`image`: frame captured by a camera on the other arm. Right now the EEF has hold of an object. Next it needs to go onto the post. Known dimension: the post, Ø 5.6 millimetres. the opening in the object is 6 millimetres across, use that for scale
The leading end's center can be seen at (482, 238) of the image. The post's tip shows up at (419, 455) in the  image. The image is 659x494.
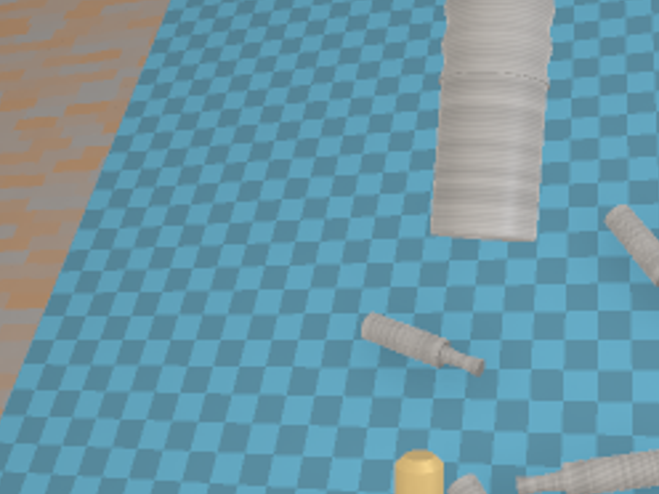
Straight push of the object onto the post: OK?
Not yet. Swing the object's tail end 4° left and 7° closer to the camera, pivoting on its leading end. Move the object 7.1 mm left and 6.0 mm closer to the camera. Then slide it straight on.
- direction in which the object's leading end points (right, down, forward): [-0.07, 1.00, -0.01]
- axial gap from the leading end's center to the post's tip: 24.2 mm
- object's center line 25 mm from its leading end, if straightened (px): (484, 19)
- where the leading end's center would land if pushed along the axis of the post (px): (480, 438)
